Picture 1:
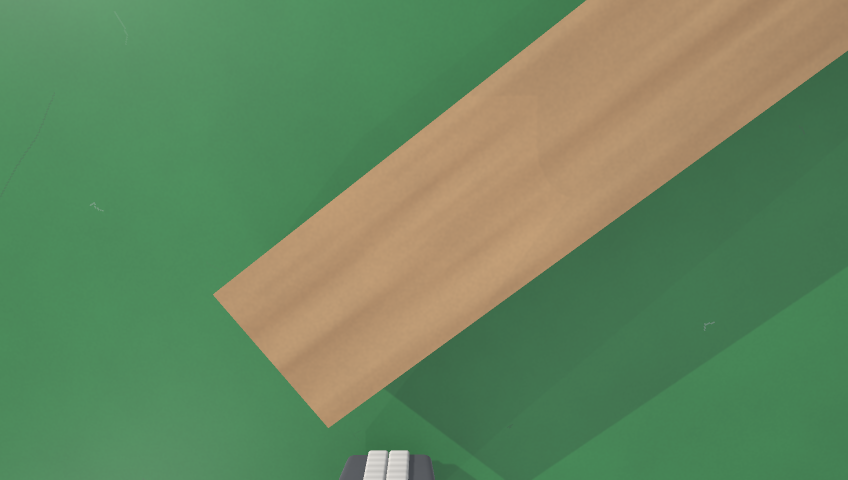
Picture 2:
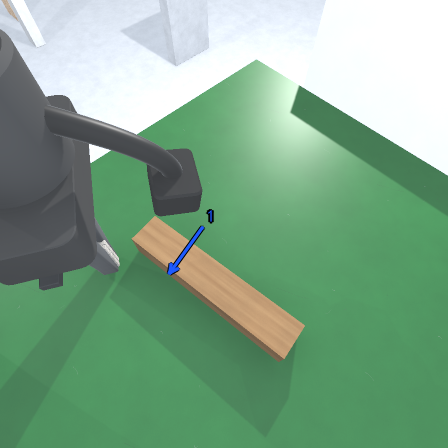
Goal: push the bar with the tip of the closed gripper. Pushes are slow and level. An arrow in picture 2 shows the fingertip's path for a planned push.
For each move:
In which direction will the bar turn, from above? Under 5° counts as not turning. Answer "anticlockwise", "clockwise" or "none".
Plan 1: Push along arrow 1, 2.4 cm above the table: anticlockwise
